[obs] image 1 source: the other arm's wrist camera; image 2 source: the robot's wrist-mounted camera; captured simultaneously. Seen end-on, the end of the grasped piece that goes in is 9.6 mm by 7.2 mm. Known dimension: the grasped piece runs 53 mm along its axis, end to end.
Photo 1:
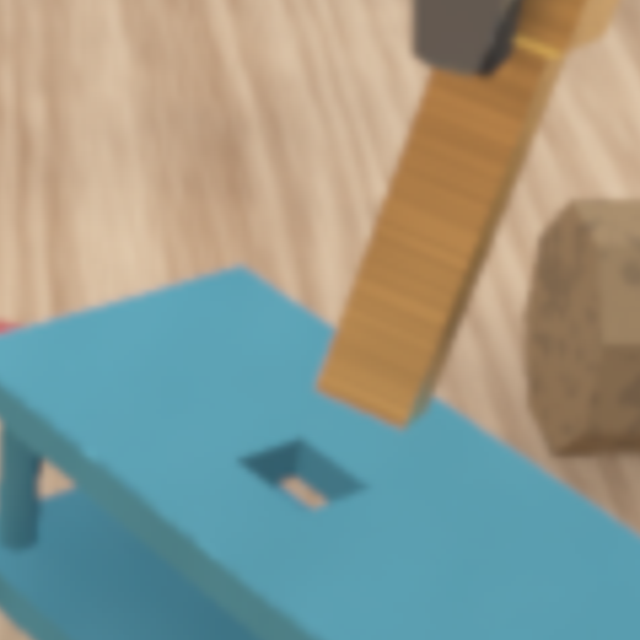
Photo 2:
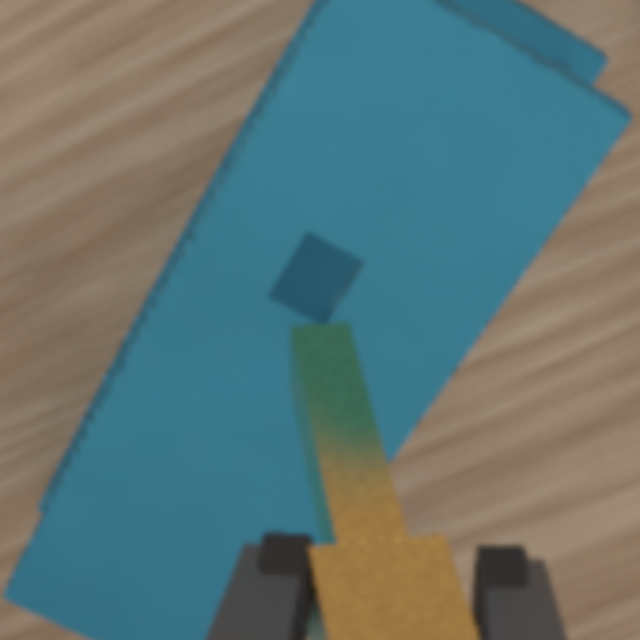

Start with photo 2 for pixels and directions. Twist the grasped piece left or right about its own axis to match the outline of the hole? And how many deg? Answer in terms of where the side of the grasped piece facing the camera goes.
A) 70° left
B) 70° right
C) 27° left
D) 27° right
D
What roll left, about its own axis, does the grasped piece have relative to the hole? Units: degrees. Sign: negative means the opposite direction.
27
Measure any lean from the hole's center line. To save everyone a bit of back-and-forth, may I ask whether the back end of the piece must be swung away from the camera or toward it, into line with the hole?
Toward
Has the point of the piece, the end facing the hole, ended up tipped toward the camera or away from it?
Toward the camera
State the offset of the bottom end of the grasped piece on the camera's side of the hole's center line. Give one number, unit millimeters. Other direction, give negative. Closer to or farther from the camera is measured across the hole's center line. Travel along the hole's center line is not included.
-5.2
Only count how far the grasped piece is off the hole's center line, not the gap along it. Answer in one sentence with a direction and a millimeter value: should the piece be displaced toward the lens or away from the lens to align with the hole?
It should be displaced 5.2 mm toward the lens.
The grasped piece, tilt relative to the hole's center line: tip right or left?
left
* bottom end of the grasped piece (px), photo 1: x=370, y=401
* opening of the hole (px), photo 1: x=302, y=473
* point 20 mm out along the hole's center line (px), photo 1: x=329, y=291
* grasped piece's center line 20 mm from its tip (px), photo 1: x=445, y=204
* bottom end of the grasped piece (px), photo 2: x=318, y=355
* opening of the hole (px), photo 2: x=315, y=279
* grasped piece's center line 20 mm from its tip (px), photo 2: x=345, y=467
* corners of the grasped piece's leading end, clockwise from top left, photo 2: x=290, y=325, x=349, y=321, x=346, y=383, x=289, y=387
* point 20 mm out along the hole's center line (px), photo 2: x=301, y=361
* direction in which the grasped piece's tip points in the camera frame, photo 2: [-0.25, -0.54, 0.81]
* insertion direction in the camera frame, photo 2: [-0.04, -0.42, 0.91]
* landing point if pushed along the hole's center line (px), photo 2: x=324, y=317
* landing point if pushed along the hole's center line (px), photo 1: x=356, y=484
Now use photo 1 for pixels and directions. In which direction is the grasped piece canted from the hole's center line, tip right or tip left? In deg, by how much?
11° left
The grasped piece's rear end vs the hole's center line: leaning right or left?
right
